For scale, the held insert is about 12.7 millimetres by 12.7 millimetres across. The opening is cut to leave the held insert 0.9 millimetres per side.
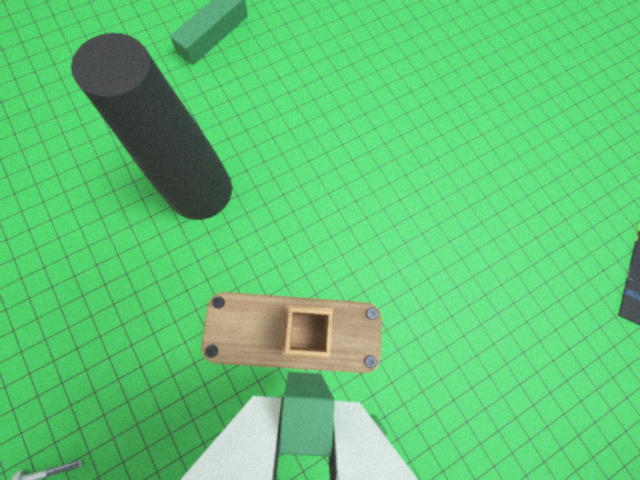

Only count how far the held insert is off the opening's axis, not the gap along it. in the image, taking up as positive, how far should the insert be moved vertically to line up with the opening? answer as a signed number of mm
+21 mm
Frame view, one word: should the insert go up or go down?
up
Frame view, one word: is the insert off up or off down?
down
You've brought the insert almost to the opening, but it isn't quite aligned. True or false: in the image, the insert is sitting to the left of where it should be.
True
